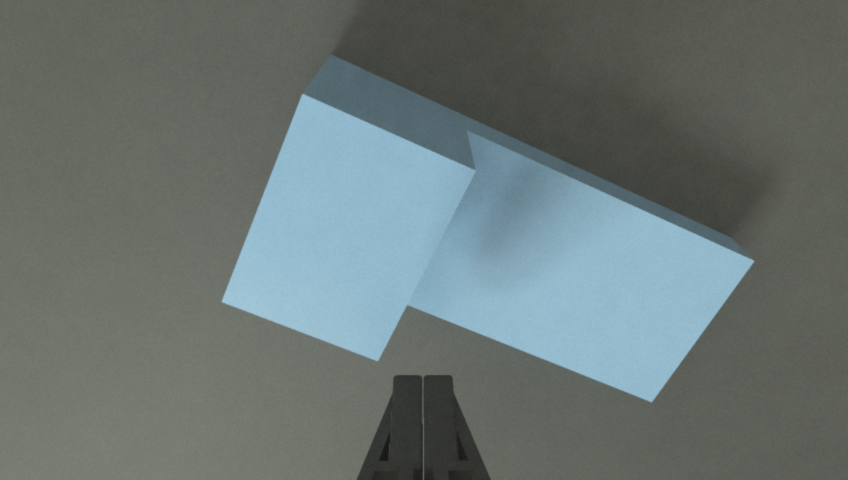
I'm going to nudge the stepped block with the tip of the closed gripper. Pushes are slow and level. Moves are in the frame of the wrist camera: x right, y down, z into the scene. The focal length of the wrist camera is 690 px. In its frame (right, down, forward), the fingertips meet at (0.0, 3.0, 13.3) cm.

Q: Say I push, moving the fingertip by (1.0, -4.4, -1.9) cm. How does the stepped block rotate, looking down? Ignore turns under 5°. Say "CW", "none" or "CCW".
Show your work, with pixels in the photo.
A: The push goes from (423, 397) to (486, 158).
In the photo, it goes mostly up.
The center of mass is at (449, 230). Projected to the push's height, it's at (454, 273).
The push's line passes through the center of mass.
Pushing up, through the center of mass, slides it with almost no turn.
Answer: none
